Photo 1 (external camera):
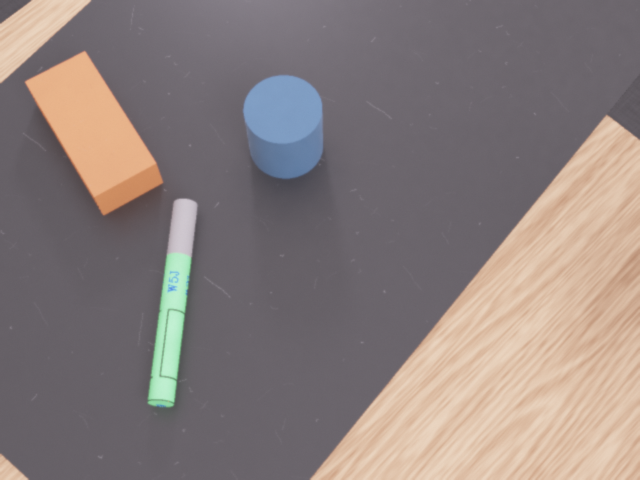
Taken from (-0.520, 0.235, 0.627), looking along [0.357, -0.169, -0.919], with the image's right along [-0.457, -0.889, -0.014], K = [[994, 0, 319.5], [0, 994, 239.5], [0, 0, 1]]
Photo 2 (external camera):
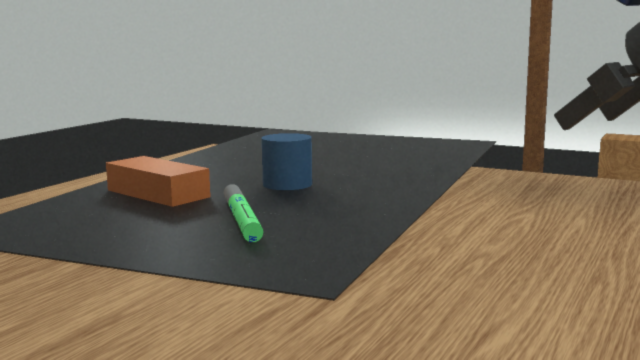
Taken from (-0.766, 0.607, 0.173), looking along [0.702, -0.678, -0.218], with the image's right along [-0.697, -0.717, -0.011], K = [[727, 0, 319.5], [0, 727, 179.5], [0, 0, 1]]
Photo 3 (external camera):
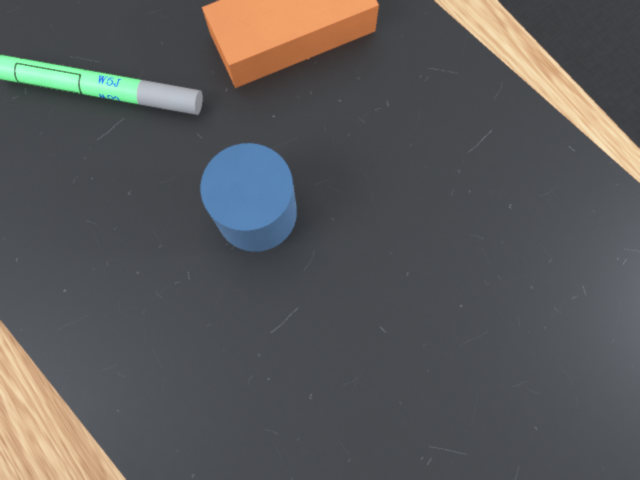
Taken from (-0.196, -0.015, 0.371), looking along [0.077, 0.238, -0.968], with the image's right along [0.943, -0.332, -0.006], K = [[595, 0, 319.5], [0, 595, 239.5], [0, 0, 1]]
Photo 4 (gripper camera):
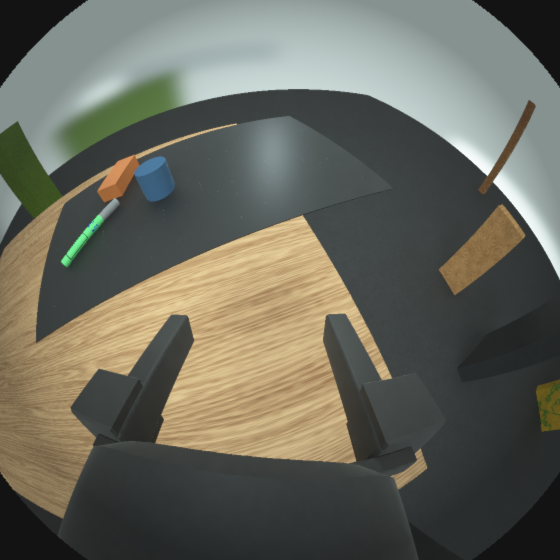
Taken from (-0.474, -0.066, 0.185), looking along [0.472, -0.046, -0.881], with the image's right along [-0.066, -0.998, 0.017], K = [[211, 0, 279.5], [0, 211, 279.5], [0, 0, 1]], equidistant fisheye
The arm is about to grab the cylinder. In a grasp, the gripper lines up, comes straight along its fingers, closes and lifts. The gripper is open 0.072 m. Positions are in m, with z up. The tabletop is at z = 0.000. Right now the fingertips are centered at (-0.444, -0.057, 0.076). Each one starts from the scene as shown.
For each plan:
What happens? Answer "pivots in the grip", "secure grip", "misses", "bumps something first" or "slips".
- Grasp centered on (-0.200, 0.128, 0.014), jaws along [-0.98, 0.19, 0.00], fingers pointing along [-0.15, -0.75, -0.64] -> slips
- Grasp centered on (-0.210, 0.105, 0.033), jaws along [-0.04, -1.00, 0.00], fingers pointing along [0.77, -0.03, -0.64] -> secure grip
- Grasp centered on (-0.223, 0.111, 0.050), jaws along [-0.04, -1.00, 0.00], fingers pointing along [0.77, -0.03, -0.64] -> slips
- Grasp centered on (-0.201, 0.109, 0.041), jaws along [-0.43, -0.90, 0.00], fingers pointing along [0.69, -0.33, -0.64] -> secure grip
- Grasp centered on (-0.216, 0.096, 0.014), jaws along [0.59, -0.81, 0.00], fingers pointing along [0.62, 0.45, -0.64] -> slips
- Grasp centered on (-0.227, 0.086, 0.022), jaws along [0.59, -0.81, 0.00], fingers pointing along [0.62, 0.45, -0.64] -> misses
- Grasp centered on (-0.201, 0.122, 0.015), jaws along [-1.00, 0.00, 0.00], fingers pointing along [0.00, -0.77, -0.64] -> secure grip
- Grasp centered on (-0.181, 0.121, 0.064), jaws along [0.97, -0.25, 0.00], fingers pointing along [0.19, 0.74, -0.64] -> misses
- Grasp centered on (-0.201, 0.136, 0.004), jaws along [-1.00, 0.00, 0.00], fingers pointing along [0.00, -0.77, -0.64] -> bumps something first
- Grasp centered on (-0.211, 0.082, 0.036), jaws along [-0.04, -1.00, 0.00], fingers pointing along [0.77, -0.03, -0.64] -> bumps something first
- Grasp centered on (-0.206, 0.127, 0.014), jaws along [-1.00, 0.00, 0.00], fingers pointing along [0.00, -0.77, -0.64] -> slips
